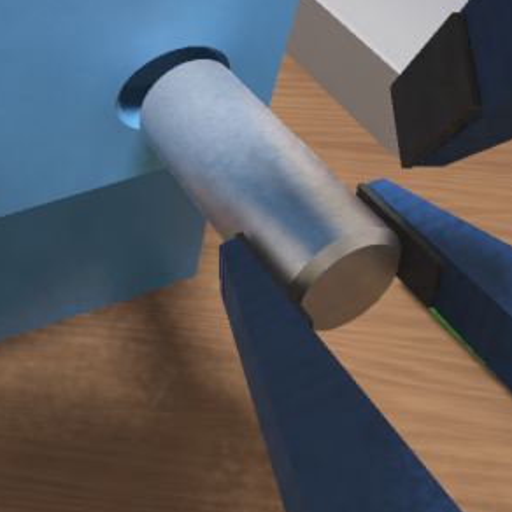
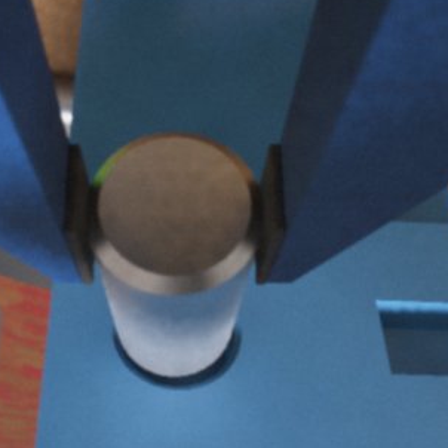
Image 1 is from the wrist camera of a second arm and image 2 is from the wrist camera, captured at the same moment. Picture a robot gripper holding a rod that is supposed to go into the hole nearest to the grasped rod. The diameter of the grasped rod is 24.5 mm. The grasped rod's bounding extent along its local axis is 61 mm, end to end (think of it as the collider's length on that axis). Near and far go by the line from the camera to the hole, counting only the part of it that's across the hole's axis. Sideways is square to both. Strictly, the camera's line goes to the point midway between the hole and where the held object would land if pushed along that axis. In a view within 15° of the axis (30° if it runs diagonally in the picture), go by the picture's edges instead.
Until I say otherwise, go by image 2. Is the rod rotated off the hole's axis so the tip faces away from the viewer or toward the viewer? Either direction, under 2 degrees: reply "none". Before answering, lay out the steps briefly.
Tip at (174, 320)
50 mm back along its center line: (174, 233)
If it were straight, that would be at (201, 162)
The difference has a component of 66.5 px toward the viewer
At about 5.02 px/mm, that's 66.5 / 5.02 = 13.2 mm
Its rear end leans asin(13.2 / 50) = 15° that way, so its tip points away from the viewer
So: Away
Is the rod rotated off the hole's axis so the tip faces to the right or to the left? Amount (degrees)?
Right, 2 degrees
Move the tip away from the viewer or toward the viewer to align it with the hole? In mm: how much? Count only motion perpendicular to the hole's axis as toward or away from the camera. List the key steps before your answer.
Image 2: tip at (174, 320), hole at (177, 329)
Image 1: tip at (183, 101), hole at (173, 89)
Let g be the gap along the axis, d the offset away from image 2's camera, and s the offset to the right in image 2
s ≈ -0.9 mm
In image 2 it looks 1.8 mm out along the axis: 0.49 g + 0.87 d + 0.01 s = 1.8
In image 1 it looks 3.4 mm out along the axis: 0.83 g + 0.49 d - 0.28 s = 3.4
Solving: g = 3.8 mm, d = -0.1 mm
So: Away, 0.1 mm
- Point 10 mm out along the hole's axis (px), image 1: (190, 122)
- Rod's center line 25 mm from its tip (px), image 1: (241, 166)
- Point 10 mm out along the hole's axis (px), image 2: (181, 306)
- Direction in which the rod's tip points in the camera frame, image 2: [0.00, 0.36, 0.93]
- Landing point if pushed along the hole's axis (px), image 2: (173, 329)
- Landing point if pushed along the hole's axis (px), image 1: (177, 88)
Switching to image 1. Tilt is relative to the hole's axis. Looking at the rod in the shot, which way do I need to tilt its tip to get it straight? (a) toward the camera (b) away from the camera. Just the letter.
a
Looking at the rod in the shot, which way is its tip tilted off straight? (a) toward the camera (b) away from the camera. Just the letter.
b
